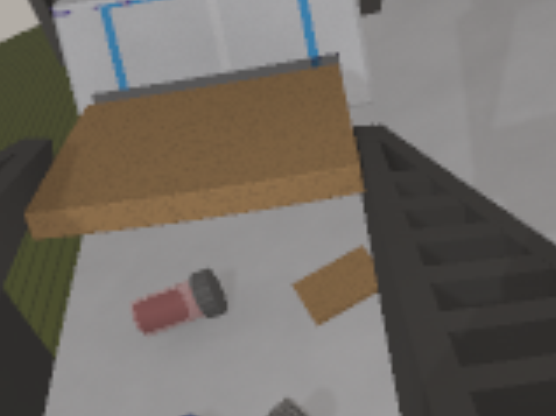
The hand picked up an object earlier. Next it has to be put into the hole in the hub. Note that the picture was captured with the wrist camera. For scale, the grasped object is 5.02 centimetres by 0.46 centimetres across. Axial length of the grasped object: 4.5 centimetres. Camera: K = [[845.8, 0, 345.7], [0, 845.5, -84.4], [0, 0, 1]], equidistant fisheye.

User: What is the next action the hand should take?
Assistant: It's lined up and straight, so slide it straight in.

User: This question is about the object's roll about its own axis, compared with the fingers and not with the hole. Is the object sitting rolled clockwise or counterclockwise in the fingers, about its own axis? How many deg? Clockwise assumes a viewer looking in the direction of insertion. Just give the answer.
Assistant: Counterclockwise, 7°

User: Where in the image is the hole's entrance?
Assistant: (214, 86)

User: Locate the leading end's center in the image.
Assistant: (213, 96)

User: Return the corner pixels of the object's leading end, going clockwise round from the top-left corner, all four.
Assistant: (87, 104), (339, 63), (343, 85), (92, 126)

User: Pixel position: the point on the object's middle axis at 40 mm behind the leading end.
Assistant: (192, 190)

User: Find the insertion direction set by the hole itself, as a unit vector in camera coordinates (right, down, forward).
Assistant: [-0.07, -0.15, 0.99]

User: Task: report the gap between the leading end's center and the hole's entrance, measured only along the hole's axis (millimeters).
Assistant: 5.1 mm

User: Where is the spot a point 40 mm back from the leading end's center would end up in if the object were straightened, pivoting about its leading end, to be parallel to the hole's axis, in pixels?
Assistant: (192, 190)

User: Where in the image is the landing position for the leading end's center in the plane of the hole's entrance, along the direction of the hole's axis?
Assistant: (215, 87)

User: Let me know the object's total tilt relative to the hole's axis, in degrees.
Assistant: 0°
